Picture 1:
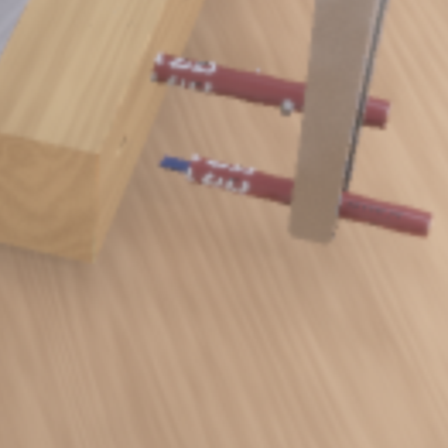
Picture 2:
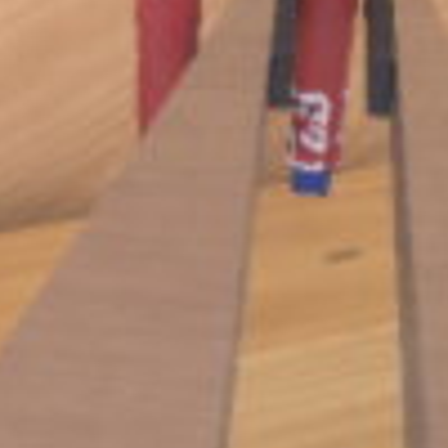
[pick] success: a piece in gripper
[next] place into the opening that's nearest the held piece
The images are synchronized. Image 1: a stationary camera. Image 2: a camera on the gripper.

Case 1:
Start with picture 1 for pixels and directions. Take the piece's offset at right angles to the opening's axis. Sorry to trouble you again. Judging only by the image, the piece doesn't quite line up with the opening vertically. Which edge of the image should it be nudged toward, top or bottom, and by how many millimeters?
Top, 0.9 mm

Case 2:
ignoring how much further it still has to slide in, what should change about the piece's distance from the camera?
make it closer

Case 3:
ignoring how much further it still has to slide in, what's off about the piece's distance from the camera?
it's too far
